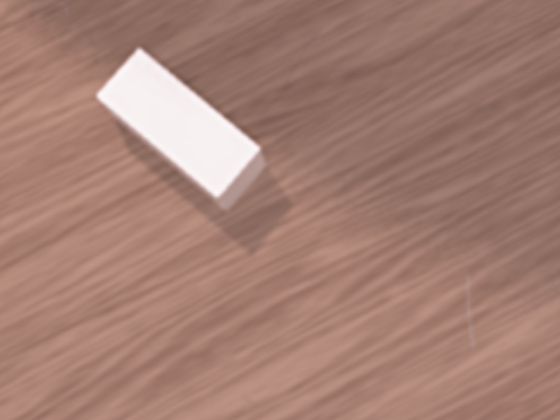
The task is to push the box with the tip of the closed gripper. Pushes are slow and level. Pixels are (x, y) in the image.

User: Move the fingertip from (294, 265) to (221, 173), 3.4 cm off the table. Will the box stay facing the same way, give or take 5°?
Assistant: Yes
